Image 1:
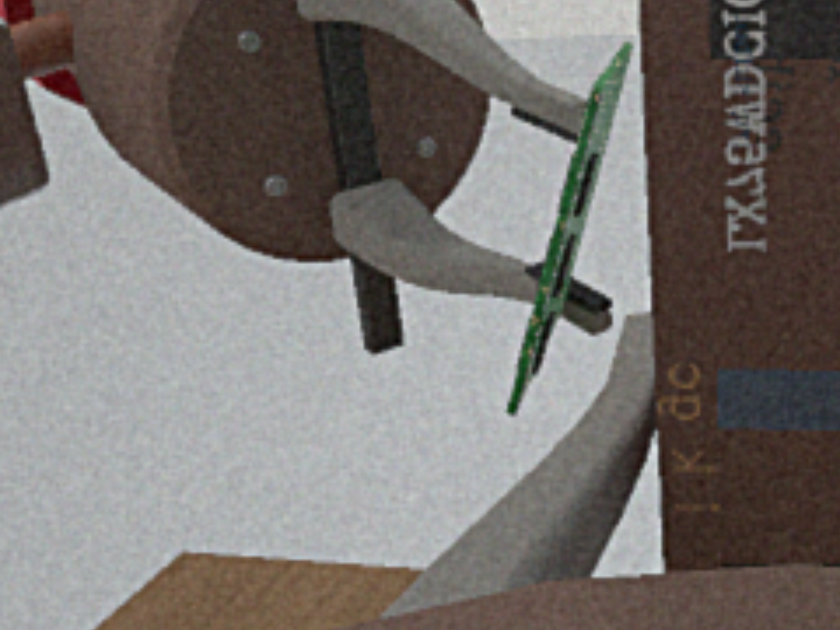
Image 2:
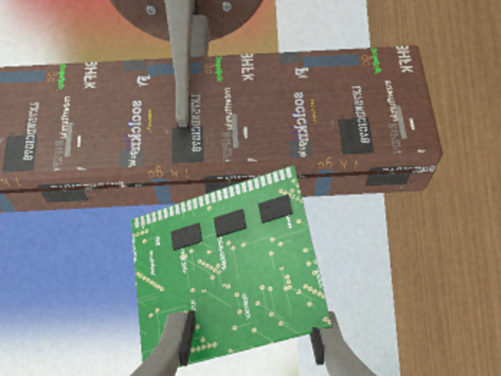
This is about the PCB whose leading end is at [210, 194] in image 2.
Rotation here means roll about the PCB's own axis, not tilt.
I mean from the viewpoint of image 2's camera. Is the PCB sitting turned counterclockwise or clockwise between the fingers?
counterclockwise

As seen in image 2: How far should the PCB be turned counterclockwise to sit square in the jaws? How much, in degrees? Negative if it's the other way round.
-17.1

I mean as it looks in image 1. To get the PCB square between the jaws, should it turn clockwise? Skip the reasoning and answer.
no

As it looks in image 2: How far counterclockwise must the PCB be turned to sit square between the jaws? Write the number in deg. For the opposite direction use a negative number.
-17.1
